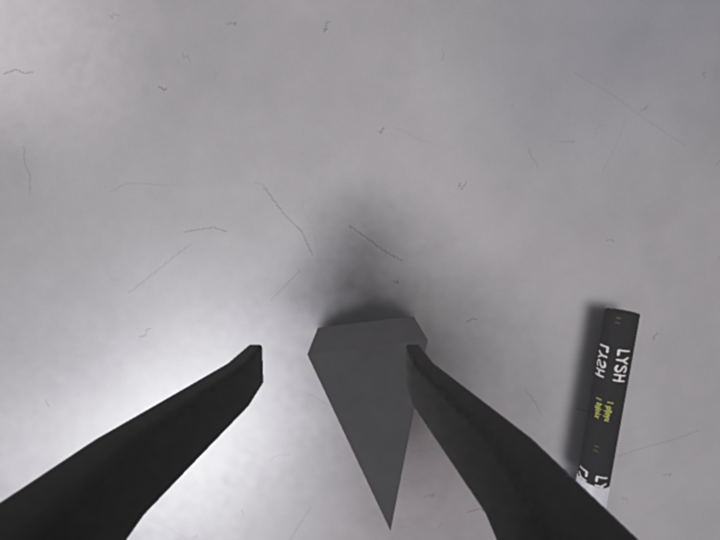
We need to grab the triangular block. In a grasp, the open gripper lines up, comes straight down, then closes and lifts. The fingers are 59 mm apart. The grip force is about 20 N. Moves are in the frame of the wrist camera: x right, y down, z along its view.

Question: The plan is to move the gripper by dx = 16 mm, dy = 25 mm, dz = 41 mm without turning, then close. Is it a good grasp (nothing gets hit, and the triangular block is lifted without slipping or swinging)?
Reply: Yes

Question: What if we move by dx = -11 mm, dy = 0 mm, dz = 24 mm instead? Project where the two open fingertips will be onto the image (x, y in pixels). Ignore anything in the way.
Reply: [252, 351] and [375, 351]

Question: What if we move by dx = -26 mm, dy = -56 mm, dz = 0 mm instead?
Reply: [199, 229] and [342, 229]
